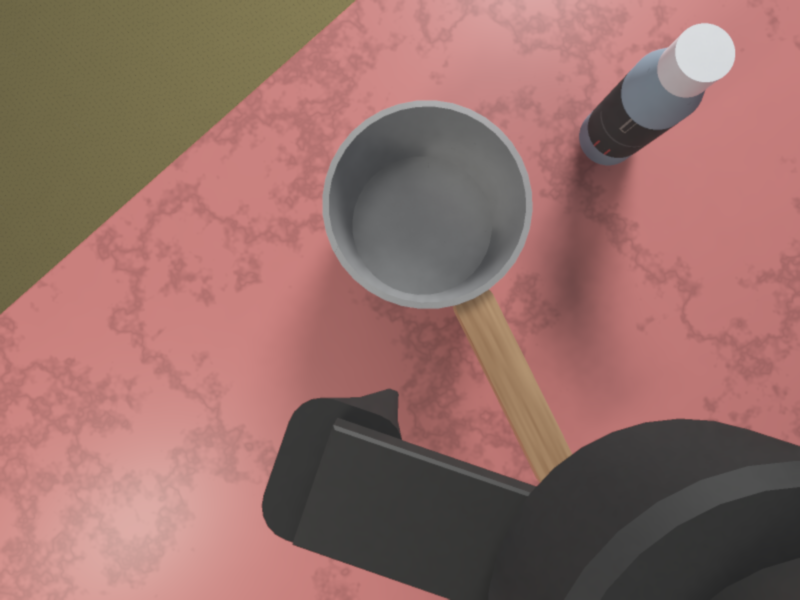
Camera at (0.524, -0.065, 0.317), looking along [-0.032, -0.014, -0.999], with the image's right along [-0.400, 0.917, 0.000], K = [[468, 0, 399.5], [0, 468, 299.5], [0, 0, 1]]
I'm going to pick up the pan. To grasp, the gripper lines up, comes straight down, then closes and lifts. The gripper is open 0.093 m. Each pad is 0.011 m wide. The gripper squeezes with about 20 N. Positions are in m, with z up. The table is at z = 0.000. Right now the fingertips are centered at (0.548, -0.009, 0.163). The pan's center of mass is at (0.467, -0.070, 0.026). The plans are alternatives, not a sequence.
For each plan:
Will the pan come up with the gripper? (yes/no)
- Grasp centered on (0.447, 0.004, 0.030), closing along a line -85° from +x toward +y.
yes
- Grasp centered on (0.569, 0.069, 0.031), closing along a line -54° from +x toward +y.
no
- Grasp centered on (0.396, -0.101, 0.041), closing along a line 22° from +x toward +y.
yes
